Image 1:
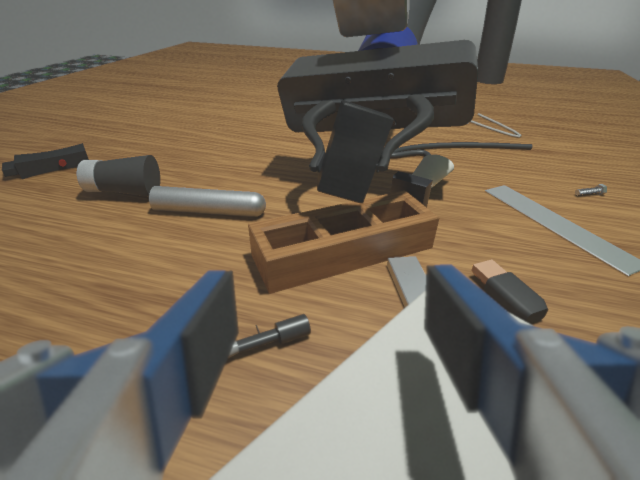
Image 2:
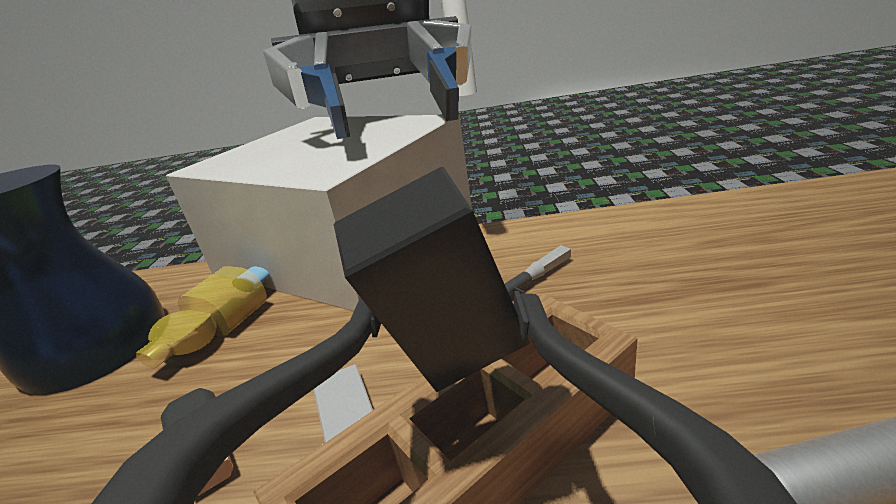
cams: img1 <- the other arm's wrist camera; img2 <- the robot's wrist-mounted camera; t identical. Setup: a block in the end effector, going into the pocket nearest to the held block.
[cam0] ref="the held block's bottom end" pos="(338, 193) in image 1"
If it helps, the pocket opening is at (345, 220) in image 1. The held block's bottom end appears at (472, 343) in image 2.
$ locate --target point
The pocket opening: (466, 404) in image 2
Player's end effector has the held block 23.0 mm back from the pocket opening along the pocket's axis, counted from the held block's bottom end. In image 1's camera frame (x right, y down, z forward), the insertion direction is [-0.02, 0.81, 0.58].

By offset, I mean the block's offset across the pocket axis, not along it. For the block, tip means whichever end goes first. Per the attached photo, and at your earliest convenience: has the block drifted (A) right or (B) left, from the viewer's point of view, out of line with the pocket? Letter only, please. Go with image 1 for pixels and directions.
B

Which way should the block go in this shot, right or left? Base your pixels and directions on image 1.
It should go right.

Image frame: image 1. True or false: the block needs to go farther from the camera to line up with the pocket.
True

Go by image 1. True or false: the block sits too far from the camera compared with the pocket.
False

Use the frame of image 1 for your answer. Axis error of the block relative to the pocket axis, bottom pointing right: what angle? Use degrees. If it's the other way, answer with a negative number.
-15

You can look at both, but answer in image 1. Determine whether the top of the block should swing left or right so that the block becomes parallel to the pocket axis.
Left

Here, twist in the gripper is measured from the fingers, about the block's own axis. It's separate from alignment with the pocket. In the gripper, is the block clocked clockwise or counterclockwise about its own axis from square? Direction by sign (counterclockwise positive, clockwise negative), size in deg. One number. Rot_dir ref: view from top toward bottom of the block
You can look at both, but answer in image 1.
20

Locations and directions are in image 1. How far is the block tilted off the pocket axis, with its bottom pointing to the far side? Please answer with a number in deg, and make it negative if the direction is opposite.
-13

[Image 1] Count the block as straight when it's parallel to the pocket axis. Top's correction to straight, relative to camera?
13° toward the camera.

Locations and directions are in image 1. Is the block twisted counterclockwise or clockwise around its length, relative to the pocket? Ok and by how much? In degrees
Clockwise, 24°

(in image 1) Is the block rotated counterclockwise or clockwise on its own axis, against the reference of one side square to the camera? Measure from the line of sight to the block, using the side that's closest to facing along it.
Counterclockwise
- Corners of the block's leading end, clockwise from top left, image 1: (317, 183), (357, 194), (361, 203), (318, 191)
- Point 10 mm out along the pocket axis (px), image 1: (346, 208)
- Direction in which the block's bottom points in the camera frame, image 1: [-0.29, 0.87, 0.39]
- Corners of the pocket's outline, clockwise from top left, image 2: (407, 414), (479, 363), (524, 395), (449, 456)
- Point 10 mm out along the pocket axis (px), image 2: (462, 383)
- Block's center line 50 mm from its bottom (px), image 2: (407, 233)
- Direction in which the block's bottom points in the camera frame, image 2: [0.35, 0.66, 0.66]
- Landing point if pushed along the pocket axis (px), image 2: (480, 395)
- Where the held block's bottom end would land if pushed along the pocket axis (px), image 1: (337, 221)

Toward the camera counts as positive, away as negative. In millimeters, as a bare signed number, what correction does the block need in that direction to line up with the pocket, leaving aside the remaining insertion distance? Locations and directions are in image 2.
3

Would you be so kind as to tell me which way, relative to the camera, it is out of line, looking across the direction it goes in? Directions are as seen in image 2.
Away from the camera
